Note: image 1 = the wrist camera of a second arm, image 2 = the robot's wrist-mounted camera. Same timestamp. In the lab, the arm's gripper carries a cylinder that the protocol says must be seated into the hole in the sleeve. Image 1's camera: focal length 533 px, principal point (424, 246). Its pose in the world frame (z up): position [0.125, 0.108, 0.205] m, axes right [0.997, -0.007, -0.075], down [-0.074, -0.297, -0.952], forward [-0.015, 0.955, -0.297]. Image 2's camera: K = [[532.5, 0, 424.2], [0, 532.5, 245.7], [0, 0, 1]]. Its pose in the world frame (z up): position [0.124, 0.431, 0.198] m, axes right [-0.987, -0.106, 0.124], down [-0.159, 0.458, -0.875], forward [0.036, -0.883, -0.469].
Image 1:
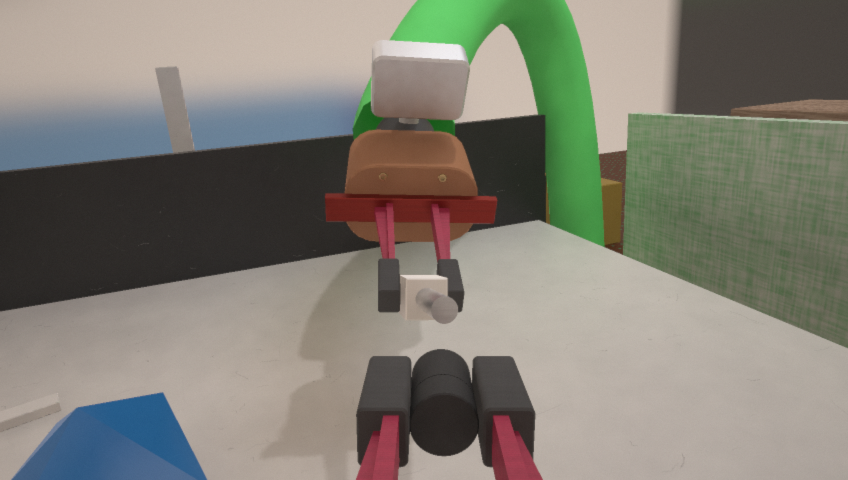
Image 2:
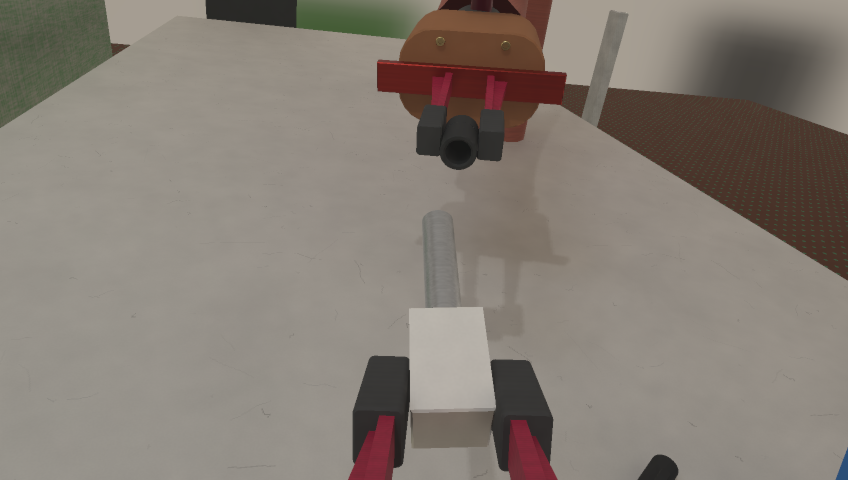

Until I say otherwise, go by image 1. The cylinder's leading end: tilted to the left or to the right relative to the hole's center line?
right
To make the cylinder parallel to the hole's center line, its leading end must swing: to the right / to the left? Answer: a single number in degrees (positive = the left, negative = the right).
10
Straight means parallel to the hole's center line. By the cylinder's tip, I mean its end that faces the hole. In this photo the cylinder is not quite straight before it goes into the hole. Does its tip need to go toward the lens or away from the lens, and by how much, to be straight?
Away from the lens, 11°
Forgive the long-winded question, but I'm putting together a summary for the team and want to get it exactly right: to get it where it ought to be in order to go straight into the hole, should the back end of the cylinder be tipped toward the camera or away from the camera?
Toward
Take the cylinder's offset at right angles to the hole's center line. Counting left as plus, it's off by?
-3 mm
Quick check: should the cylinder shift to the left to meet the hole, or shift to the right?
It should shift to the left.
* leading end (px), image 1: (444, 310)
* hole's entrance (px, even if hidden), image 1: (440, 375)
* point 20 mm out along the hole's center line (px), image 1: (438, 345)
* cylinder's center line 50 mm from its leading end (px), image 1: (423, 297)
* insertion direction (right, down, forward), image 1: [0.00, 0.20, -0.98]
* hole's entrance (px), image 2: (458, 153)
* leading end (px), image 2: (437, 221)
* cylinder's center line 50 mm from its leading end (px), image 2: (446, 359)
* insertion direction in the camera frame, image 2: [0.12, -0.54, 0.83]
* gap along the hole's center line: 53 mm
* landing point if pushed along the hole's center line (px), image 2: (450, 153)
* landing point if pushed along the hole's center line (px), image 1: (452, 377)
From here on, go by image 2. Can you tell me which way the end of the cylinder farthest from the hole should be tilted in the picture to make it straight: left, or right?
Left
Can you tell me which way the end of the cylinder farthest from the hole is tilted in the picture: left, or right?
Right
